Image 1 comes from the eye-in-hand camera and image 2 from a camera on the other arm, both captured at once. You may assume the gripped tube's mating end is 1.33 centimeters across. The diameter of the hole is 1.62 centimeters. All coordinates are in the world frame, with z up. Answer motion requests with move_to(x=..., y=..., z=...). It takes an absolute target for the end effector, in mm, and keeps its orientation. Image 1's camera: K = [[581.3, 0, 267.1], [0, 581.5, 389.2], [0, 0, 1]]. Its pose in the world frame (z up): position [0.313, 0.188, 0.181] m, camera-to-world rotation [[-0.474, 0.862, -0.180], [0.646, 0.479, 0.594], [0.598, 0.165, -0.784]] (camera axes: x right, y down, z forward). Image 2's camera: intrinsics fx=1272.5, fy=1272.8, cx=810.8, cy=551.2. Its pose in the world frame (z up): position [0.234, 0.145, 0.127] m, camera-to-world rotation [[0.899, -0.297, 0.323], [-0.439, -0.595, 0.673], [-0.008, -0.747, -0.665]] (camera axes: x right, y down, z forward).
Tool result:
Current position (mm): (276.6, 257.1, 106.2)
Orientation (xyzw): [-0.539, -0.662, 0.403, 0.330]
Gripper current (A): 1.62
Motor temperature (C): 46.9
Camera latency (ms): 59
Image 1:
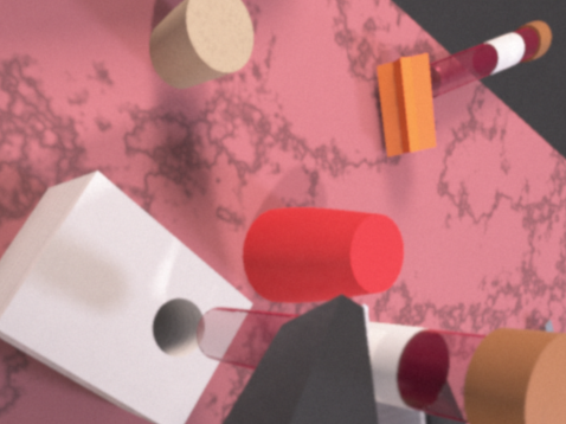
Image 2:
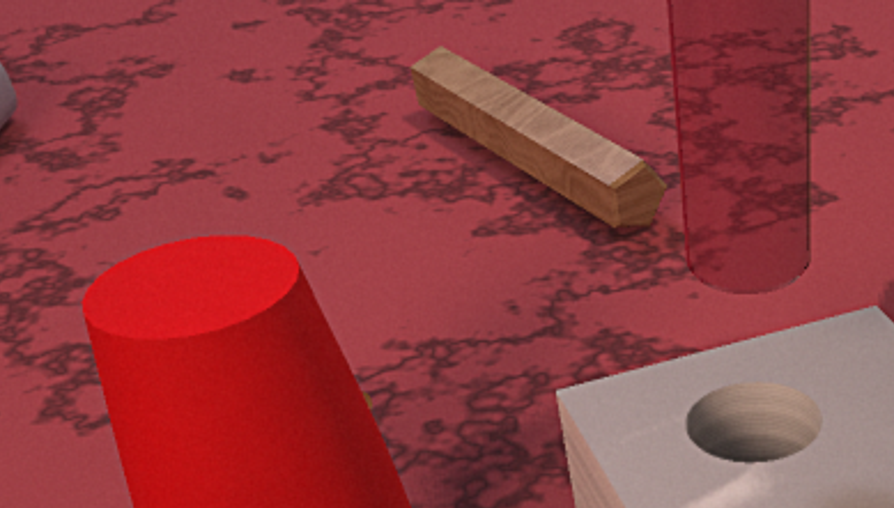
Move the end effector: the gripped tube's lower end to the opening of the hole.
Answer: move_to(x=276.6, y=257.7, z=85.5)
